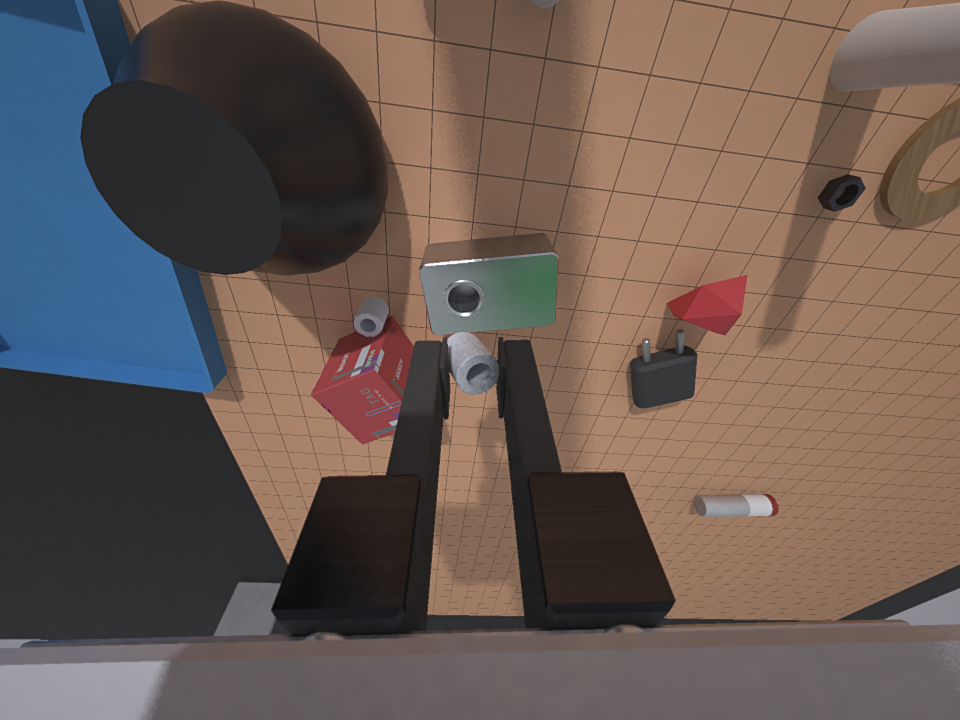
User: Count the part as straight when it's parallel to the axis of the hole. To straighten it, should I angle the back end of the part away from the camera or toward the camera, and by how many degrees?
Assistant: Away from the camera, 12 degrees
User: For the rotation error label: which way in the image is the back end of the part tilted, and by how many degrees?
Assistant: Right, 19°
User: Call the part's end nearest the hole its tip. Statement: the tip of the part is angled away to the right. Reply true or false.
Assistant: false
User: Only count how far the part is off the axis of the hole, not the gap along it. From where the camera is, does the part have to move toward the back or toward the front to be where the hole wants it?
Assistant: back
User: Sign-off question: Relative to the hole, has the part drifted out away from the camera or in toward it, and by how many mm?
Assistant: In toward the camera, 5 mm
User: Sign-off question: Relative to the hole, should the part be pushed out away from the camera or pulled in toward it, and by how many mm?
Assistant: Out away from the camera, 5 mm
